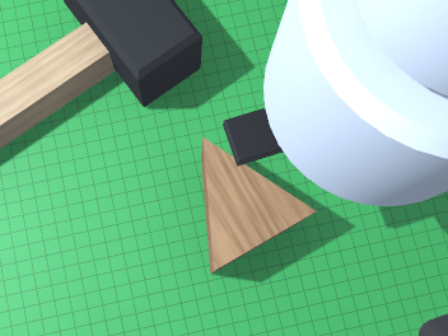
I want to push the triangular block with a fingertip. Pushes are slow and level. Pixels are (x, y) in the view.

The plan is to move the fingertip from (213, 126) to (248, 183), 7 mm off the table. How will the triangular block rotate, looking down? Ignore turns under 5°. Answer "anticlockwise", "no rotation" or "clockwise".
no rotation
